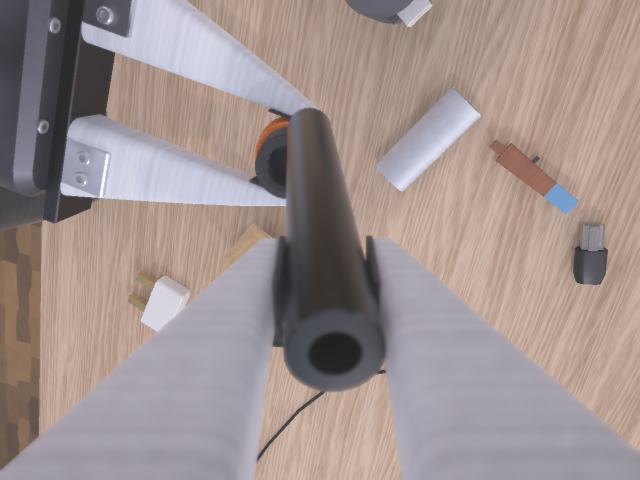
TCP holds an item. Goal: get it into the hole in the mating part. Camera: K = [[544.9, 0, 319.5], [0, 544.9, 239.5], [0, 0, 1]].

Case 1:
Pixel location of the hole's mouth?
[288, 167]
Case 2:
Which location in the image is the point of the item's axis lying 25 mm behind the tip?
[312, 155]
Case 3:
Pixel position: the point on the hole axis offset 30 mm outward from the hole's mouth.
[281, 199]
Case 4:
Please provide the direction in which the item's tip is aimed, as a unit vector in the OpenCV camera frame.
[-0.05, -0.45, 0.89]
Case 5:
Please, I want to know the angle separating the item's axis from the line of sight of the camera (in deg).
16°
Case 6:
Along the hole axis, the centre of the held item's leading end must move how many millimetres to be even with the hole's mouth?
2 mm
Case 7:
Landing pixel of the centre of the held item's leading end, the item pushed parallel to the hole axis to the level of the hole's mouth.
[309, 128]
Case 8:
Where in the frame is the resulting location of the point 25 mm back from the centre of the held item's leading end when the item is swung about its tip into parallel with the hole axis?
[307, 150]
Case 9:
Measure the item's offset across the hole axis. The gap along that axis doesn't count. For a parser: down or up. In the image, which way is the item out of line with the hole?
up
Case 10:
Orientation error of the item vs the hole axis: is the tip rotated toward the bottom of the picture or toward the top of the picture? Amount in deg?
Up, 3°
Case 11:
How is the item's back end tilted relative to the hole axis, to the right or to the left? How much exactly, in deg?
Right, 3°
